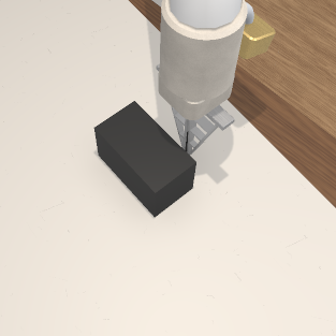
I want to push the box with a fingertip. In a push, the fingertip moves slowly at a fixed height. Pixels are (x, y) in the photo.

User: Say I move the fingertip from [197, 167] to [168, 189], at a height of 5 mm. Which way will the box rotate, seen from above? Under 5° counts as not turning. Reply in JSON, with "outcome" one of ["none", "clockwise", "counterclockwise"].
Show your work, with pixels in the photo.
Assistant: In the photo, it goes mostly left.
The center of mass is at [144, 158]. Projected to the push's height, it's at [144, 169].
The push's line passes below the center of mass.
Pushing left, below the center of mass, turns it clockwise.
Answer: {"outcome": "clockwise"}
